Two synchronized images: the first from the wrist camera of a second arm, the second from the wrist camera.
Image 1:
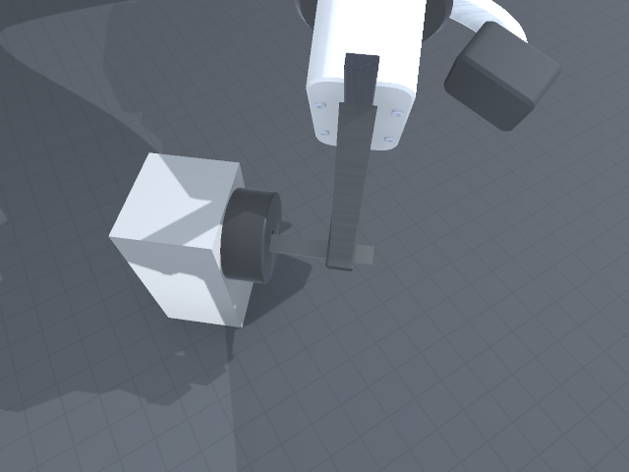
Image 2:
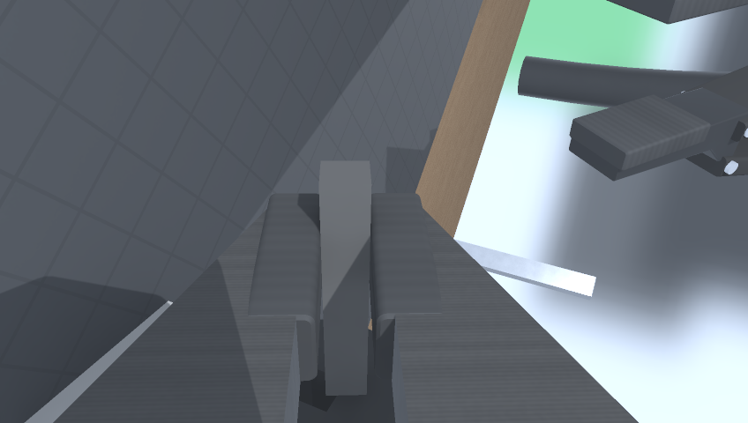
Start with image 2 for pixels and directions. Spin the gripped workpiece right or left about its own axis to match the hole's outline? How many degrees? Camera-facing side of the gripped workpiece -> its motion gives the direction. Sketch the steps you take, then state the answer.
Across its tip, its midline runs from x=326, y=379 to x=365, y=378
Matched to the hole, that would run from x=328, y=372 to x=364, y=386
So it's rolled about 27° right
Answer: 27 deg left

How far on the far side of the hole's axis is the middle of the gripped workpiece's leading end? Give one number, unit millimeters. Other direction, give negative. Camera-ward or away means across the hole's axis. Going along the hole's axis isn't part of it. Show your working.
Image 2: tip at x=346, y=379, hole at x=318, y=388
Image 1: tip at x=271, y=243, hole at x=271, y=241
Let g be the gap along the axis, d the offset away from image 2's camera, and s the offset to the right in image 2
s ≈ 5.6 mm
In image 2 it looks 1.3 mm out along the axis: 0.65 g + 0.76 d - 0.03 s = 1.3
In image 1 it looks 0.0 mm out along the axis: 0.98 g - 0.01 d - 0.18 s = 0.0
Solving: g = 1.0 mm, d = 1.0 mm
Answer: 1.0

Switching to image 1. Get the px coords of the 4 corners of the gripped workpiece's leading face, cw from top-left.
x=271, y=233, x=274, y=235, x=271, y=252, x=268, y=251

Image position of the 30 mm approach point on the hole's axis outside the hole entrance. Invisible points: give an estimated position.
x=334, y=249

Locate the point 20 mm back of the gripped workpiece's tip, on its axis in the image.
x=314, y=248

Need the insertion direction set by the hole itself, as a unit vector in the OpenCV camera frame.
[-0.99, -0.12, 0.08]

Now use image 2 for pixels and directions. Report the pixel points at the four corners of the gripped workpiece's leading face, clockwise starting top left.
x=326, y=364, x=365, y=363, x=366, y=394, x=325, y=395

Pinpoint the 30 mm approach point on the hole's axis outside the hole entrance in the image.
x=313, y=267

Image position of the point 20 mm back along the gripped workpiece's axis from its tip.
x=345, y=302

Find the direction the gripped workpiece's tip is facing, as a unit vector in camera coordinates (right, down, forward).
[-0.02, 0.86, 0.52]

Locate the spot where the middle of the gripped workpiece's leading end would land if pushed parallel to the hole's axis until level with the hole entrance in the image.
x=346, y=382

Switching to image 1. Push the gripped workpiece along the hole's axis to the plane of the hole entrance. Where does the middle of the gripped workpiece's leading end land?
x=269, y=243
